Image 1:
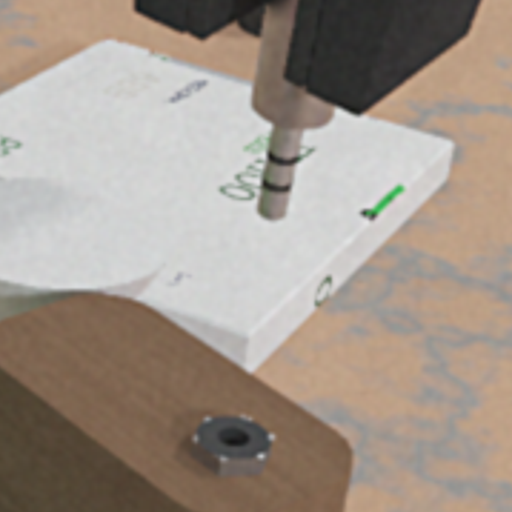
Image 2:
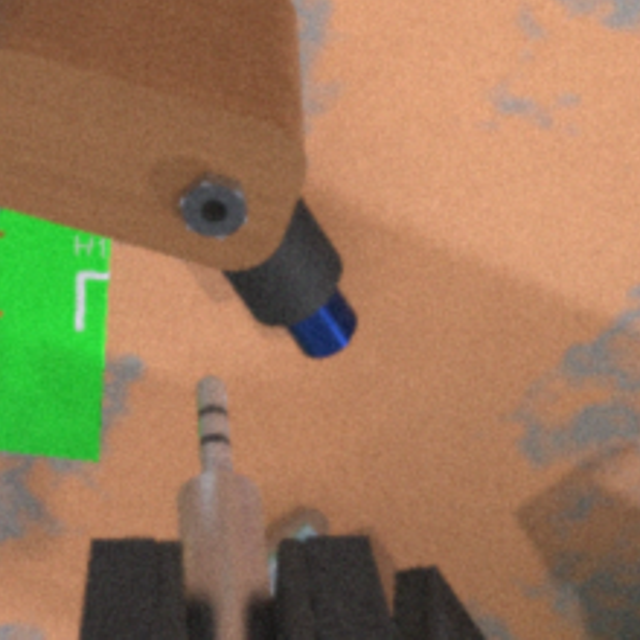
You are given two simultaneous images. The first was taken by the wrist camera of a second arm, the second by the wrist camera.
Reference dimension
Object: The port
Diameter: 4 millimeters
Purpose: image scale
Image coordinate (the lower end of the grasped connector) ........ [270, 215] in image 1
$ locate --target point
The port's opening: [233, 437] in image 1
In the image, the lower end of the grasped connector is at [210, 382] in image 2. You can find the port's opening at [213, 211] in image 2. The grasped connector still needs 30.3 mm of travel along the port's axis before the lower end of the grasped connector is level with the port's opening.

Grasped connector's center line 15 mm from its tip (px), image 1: [293, 98]
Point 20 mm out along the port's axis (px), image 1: [254, 292]
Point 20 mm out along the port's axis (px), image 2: [207, 315]
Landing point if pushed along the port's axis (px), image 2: [218, 213]
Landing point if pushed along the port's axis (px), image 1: [237, 440]

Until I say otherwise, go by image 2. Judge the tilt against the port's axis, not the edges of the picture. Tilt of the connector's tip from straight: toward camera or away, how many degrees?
Toward, 6°

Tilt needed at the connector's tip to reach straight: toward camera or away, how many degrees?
Away, 6°

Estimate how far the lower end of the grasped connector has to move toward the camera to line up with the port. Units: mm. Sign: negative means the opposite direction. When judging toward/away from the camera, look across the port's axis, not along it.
0.3

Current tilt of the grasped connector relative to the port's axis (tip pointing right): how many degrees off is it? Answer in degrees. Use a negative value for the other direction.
-6

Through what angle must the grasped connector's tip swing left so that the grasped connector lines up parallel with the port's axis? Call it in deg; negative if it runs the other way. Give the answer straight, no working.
-6

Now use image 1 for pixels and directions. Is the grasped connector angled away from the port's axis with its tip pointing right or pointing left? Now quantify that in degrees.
Left, 2°

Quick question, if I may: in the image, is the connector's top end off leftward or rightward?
It is off 2° rightward.
